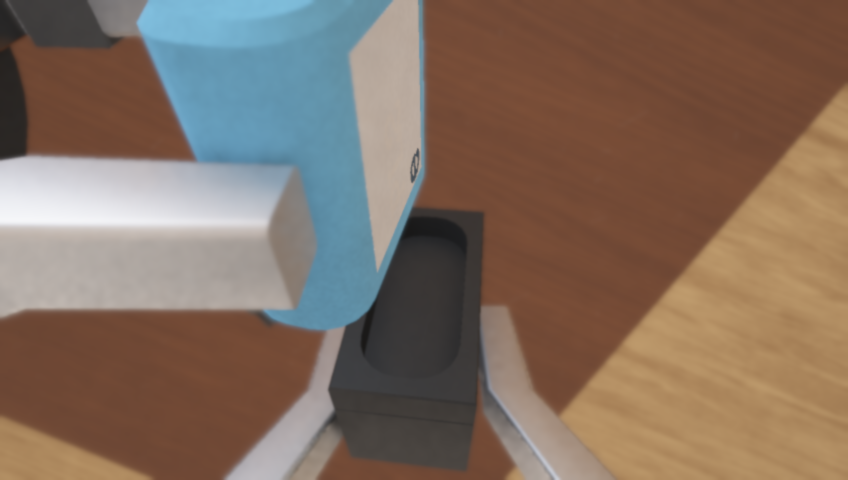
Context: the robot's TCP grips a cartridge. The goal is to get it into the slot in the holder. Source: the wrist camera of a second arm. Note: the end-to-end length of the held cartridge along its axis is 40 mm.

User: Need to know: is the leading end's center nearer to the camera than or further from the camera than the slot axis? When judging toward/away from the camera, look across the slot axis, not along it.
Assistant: nearer

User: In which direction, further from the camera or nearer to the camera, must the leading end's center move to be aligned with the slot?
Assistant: further

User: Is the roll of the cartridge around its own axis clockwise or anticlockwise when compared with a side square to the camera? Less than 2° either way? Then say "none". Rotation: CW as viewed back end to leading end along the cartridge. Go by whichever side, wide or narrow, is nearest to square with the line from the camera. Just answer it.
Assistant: clockwise

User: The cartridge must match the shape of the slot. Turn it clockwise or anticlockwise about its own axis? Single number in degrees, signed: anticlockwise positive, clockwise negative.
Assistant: +7

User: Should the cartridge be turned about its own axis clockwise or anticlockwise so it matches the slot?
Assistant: anticlockwise

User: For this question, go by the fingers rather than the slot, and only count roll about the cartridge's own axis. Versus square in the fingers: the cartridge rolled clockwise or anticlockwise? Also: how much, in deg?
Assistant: clockwise, 9°
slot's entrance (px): (418, 284)
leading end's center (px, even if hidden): (353, 227)
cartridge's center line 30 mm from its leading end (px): (322, 45)
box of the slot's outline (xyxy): [361, 216, 467, 378]
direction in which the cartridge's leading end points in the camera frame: [0.02, 0.70, 0.71]
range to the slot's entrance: 10.1 cm
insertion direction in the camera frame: [0.02, 0.70, 0.71]
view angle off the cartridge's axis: 47°
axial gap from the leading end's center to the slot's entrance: 26.6 mm
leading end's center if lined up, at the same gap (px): (416, 191)
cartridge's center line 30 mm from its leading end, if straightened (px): (322, 45)
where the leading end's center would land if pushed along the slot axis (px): (368, 320)
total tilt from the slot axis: 0°
